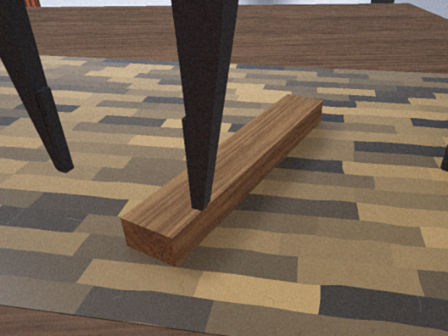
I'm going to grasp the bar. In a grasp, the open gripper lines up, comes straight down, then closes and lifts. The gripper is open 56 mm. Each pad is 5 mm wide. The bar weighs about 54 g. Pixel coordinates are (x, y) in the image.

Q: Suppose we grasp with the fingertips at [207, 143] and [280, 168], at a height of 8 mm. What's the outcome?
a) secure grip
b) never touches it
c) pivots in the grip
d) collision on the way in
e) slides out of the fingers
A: a
